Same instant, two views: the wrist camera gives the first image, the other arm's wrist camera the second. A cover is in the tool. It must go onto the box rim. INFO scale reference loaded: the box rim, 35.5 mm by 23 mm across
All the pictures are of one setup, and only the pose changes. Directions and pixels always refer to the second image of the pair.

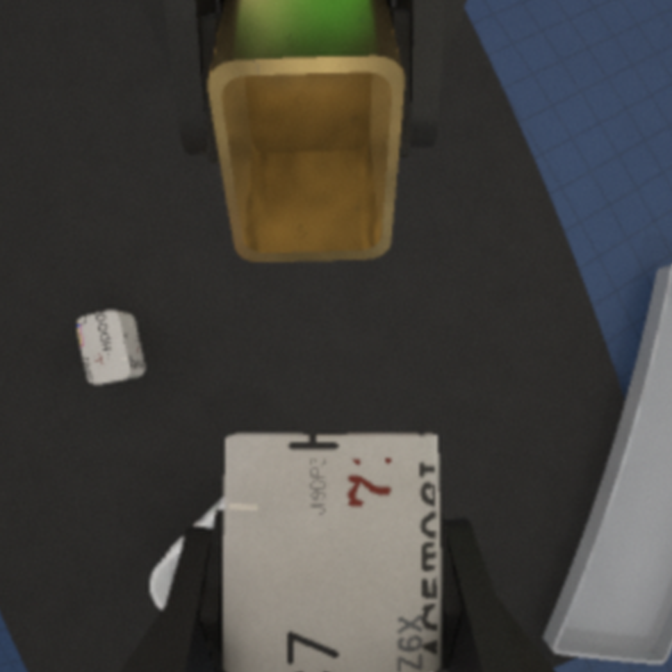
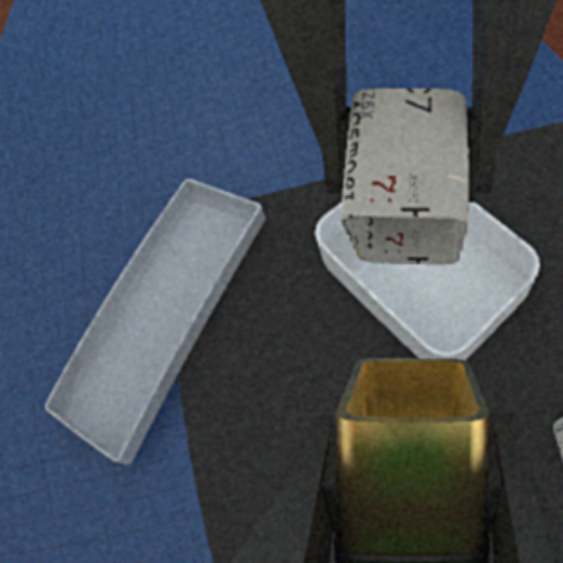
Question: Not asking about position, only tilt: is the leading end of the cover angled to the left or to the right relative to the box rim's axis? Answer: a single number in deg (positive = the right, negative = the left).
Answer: -2
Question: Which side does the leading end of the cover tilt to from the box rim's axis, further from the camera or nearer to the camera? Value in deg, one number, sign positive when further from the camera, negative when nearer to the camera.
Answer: -19
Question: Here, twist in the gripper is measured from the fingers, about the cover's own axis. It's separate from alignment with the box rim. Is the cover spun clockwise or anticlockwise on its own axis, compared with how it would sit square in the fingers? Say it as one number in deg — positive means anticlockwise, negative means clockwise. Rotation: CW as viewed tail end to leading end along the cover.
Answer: -1
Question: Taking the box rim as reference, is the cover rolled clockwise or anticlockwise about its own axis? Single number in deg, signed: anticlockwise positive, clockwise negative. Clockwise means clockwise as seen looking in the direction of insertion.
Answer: -2
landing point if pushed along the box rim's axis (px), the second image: (406, 342)

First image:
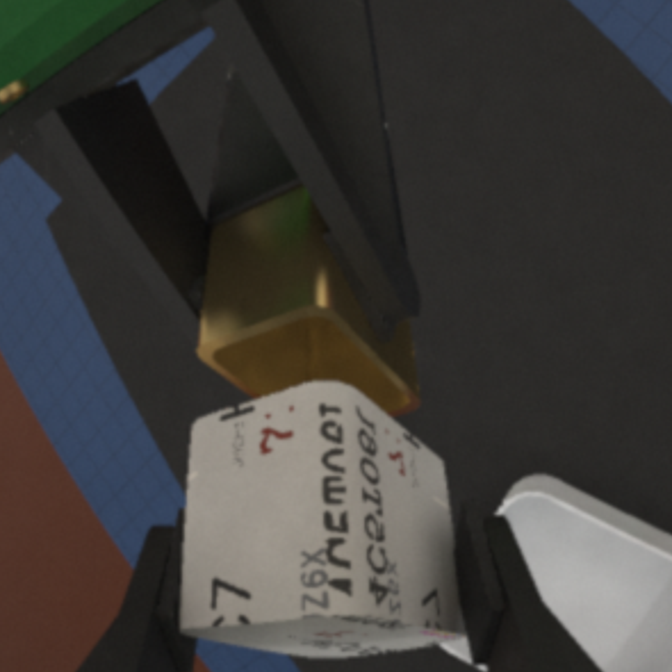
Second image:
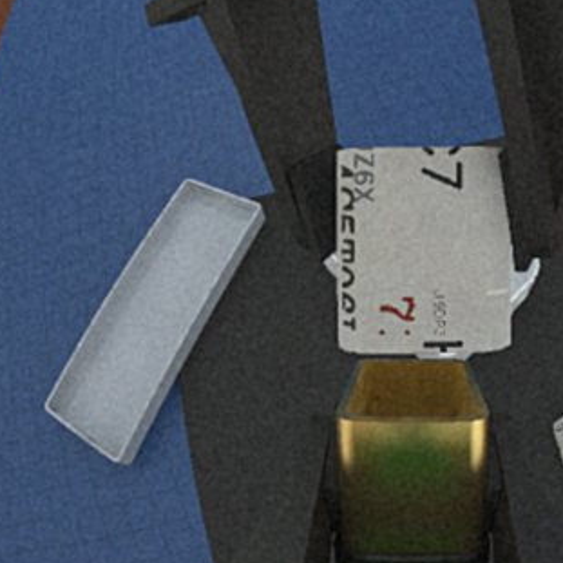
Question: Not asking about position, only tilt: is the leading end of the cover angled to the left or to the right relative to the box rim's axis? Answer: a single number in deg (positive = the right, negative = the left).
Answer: 1
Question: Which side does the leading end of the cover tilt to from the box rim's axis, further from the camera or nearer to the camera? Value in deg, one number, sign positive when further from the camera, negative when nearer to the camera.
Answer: 0
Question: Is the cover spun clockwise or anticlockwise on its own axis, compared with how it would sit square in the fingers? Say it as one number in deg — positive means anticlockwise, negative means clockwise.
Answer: 30
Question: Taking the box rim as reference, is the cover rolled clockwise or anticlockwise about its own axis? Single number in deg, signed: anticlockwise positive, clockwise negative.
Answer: 1
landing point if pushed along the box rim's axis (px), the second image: (421, 375)

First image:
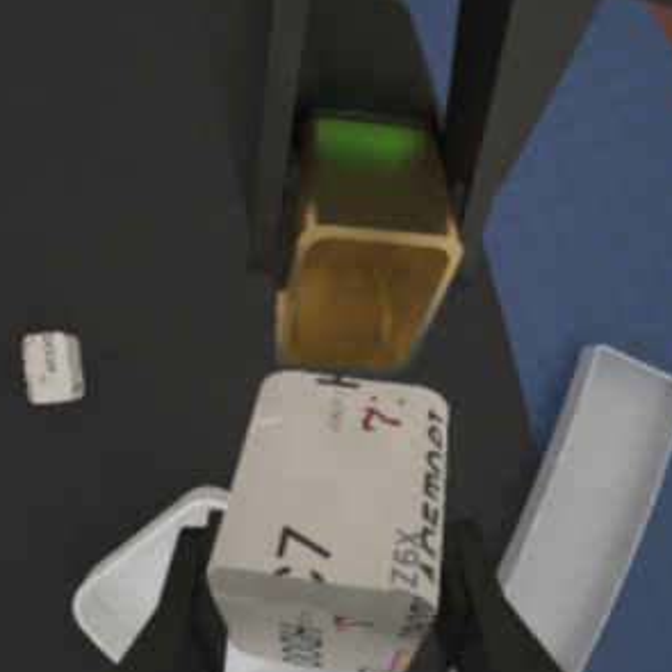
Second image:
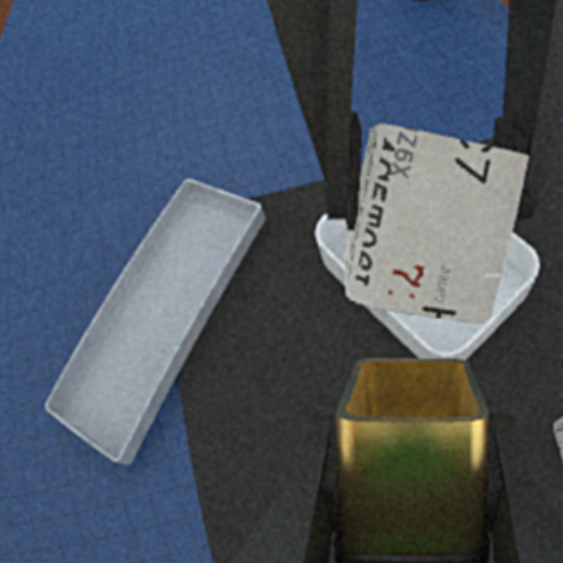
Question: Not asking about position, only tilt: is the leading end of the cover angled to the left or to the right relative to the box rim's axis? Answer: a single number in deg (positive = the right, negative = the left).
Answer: -12
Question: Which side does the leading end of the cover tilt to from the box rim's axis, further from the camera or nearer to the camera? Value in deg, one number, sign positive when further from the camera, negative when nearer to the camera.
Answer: 8
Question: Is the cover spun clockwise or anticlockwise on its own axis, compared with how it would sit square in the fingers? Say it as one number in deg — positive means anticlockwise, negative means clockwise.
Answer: -2
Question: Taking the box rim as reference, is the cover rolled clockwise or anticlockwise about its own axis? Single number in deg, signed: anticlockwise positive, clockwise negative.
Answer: 9
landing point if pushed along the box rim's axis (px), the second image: (408, 359)

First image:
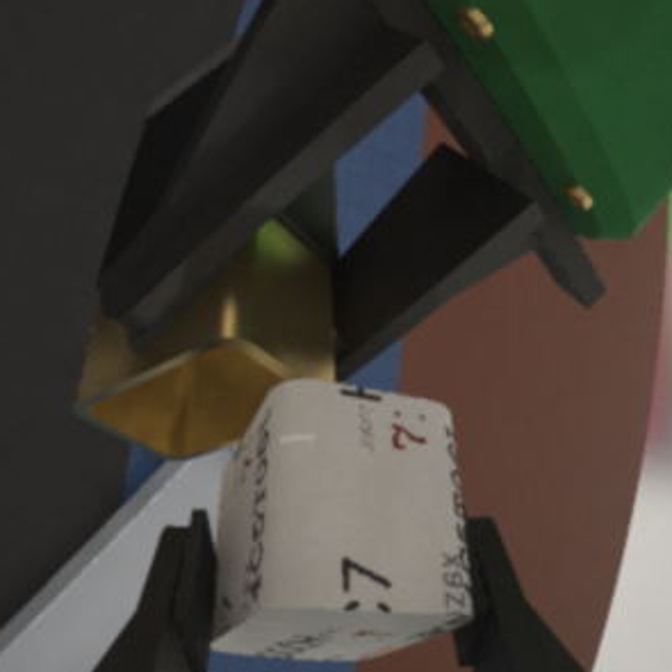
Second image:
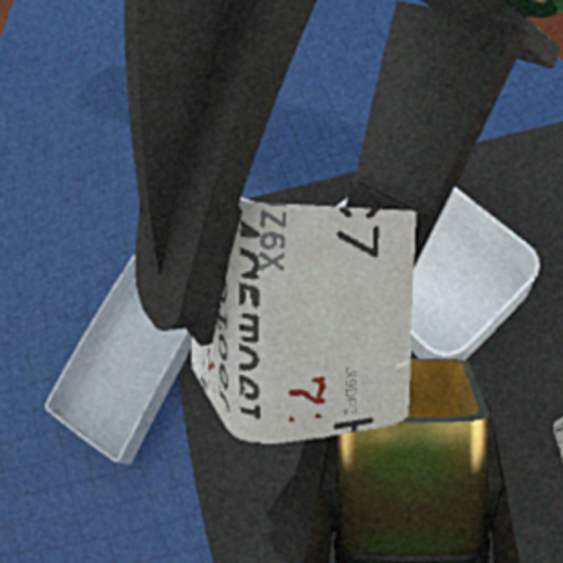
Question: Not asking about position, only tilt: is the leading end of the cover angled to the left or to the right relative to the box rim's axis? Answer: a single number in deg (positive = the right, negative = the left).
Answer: -2
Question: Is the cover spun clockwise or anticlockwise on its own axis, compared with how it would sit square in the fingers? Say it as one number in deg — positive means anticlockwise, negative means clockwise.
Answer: -21
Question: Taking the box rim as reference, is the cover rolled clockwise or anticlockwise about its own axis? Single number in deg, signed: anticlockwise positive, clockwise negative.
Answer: 33
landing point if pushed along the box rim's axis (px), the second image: (287, 394)
